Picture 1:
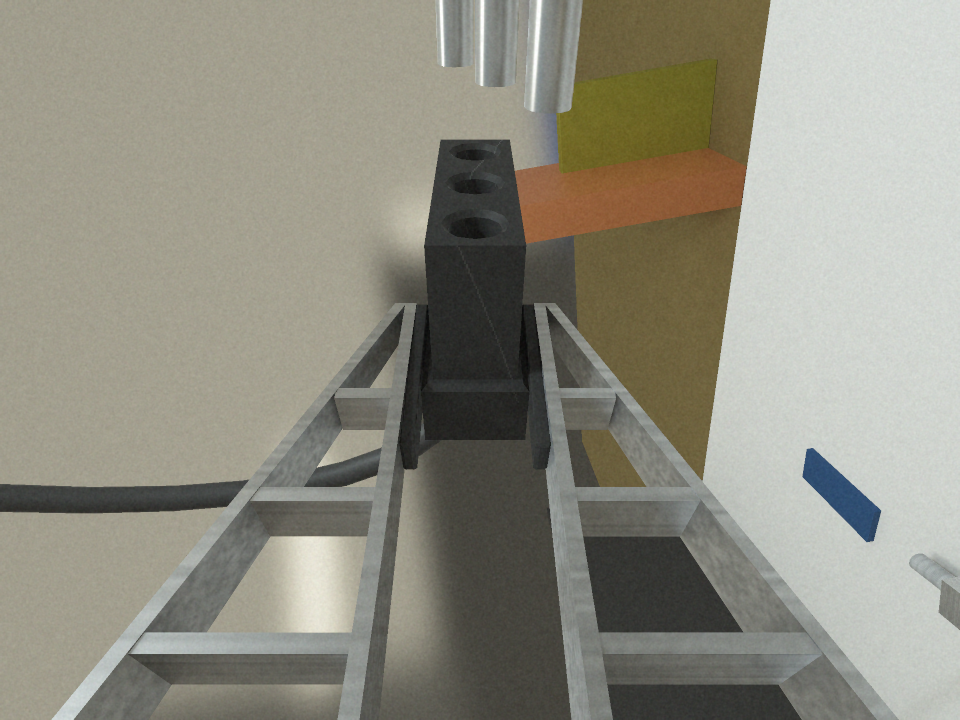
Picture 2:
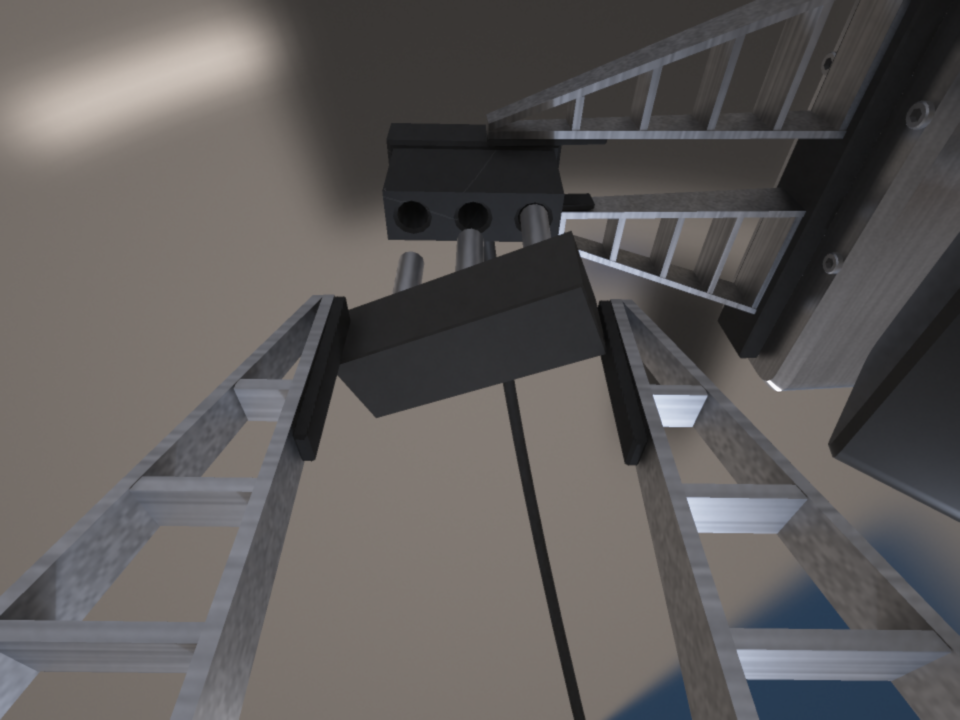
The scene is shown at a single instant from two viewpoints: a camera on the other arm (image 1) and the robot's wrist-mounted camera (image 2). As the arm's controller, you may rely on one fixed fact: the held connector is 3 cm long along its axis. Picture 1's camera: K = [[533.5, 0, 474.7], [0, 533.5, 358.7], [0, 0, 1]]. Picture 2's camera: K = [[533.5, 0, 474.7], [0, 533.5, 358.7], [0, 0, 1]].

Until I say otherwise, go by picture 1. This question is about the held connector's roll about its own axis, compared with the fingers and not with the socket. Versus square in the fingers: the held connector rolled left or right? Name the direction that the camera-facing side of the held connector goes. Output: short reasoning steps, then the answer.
Across its leading end, its midline runs from (478, 84) to (511, 80)
Square in the fingers, that would run from (477, 82) to (513, 82)
So it's rolled about 25° right
Final answer: right
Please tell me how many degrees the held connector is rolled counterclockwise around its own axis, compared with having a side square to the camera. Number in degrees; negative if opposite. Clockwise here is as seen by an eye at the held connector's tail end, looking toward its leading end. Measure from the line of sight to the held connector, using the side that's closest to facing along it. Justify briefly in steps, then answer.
Across its leading end, its midline runs from (478, 84) to (511, 80)
Square to the camera, that would run from (477, 82) to (513, 82)
So it's rolled about 26° counterclockwise
Final answer: +26
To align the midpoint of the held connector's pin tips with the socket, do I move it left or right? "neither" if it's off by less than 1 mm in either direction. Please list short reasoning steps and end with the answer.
Leading end at (495, 82), socket at (475, 182)
Gap along the axis ≈ 11.8 mm
Pushed straight in, it lands at (493, 181)
Its miss has a component of 18.0 px right
Scale that way ≈ 7.63 px/mm
Offset = 18.0 / 7.63 = 2.4 mm
Final answer: left
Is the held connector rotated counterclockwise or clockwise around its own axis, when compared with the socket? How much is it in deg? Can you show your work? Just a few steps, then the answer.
Across its leading end, its midline runs from (478, 84) to (511, 80)
Matched to the socket, that would run from (477, 82) to (513, 82)
So it's rolled about 25° counterclockwise
Final answer: counterclockwise, 25°
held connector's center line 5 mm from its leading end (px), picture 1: (496, 32)
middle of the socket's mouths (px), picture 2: (473, 217)
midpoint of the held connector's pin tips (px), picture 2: (470, 240)
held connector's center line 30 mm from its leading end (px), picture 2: (465, 358)
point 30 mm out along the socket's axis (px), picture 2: (471, 316)
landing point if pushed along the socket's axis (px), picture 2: (471, 206)
